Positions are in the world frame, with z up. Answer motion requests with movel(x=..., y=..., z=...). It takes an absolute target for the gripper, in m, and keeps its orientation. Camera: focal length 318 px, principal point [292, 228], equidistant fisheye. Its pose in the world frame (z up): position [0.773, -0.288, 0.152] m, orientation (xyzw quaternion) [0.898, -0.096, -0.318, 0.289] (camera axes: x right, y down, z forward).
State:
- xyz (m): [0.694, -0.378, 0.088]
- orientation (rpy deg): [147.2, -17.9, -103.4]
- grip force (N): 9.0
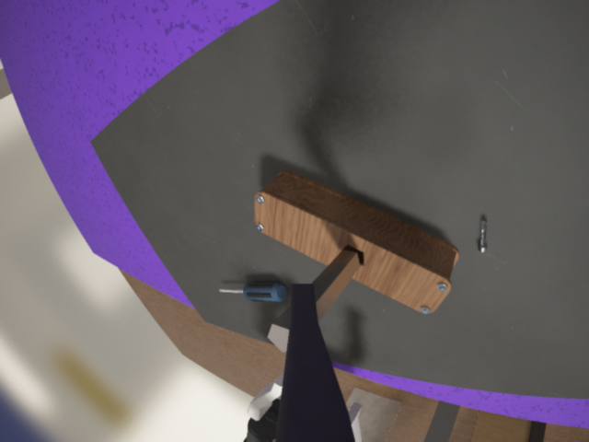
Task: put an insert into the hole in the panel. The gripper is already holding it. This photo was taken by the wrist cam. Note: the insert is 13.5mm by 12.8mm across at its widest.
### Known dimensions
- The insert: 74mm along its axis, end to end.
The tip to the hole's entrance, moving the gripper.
movel(x=0.693, y=-0.381, z=0.081)
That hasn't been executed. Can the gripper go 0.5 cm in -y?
movel(x=0.694, y=-0.383, z=0.088)
